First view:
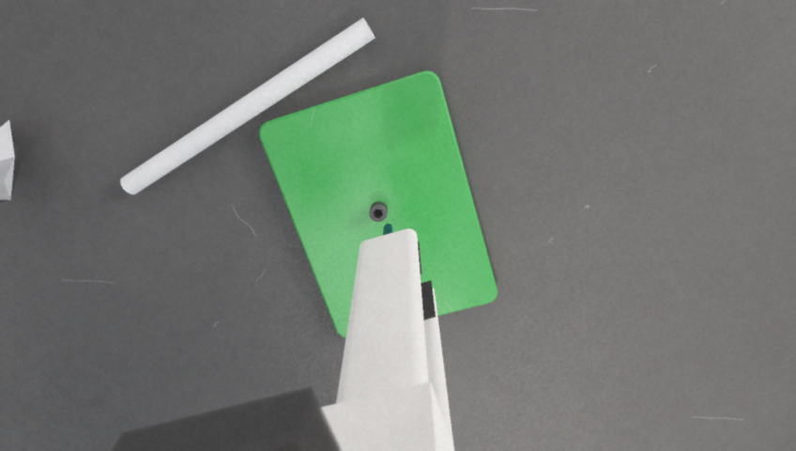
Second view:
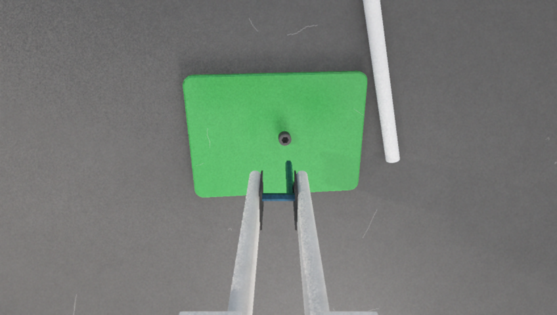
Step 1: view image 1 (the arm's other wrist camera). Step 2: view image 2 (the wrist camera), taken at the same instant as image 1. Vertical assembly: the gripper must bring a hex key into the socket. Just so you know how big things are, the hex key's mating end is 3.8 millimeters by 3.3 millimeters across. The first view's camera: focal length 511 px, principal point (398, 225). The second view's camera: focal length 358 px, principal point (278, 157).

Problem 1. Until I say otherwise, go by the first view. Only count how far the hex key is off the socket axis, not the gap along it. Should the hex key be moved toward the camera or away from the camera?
away from the camera
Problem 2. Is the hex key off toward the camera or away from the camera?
toward the camera
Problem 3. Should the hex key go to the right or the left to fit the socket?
It should go to the left.
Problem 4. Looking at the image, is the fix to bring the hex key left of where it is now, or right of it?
The fix is to bring it left.
